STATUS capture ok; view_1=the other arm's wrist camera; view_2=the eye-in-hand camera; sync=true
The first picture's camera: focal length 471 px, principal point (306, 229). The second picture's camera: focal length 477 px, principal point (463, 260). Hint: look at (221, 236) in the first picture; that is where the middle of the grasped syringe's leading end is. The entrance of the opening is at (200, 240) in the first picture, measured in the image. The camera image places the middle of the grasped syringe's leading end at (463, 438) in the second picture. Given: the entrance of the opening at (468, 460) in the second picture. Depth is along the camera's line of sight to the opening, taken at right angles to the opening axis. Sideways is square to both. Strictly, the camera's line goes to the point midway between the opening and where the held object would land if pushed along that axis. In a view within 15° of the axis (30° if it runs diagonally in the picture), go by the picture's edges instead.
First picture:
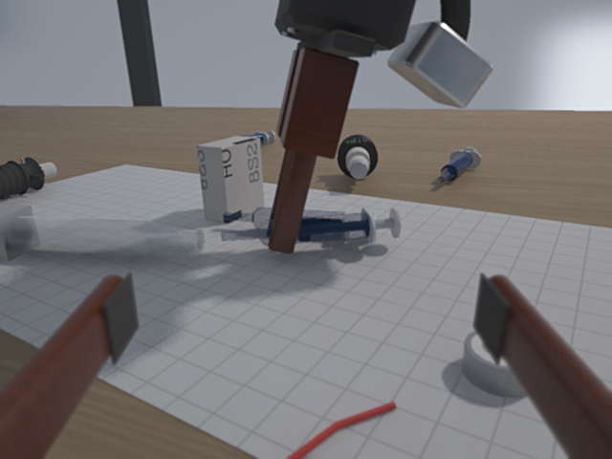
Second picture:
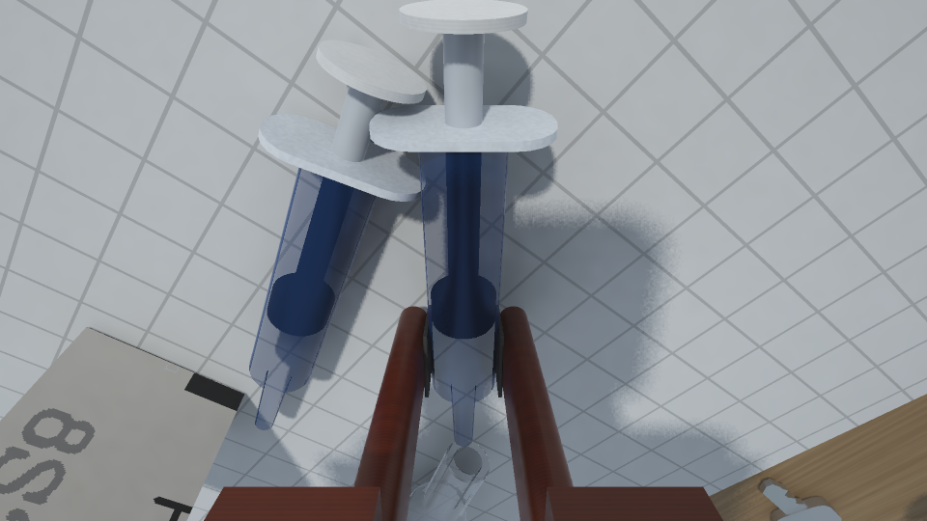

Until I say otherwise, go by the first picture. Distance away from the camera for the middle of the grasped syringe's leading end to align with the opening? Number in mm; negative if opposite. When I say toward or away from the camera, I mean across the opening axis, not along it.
-4.0
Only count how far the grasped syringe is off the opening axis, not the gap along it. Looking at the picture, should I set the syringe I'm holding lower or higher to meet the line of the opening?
lower
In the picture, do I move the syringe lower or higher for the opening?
Move it lower in the picture.
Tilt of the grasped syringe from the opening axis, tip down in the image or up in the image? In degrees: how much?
7 degrees down
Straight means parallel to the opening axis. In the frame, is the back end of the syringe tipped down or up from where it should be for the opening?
up
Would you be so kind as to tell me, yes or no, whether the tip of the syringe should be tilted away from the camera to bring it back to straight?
Yes
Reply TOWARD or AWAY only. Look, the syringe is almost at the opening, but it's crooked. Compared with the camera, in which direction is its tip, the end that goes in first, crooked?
TOWARD
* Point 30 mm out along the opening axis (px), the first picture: (255, 243)
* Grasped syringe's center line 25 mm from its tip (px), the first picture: (269, 232)
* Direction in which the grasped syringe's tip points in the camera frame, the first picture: [-0.99, 0.08, -0.10]
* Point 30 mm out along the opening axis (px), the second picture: (510, 389)
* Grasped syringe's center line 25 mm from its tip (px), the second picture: (463, 370)
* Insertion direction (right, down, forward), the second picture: [-0.32, 0.77, 0.56]
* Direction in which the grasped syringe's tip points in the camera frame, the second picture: [0.00, 0.81, 0.59]
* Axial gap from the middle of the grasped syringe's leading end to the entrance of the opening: 10.3 mm
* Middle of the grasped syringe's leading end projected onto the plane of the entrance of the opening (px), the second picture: (450, 460)
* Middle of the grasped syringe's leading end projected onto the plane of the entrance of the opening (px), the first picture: (203, 235)
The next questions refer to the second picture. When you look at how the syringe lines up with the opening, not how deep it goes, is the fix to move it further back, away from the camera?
Yes
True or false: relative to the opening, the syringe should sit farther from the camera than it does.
True
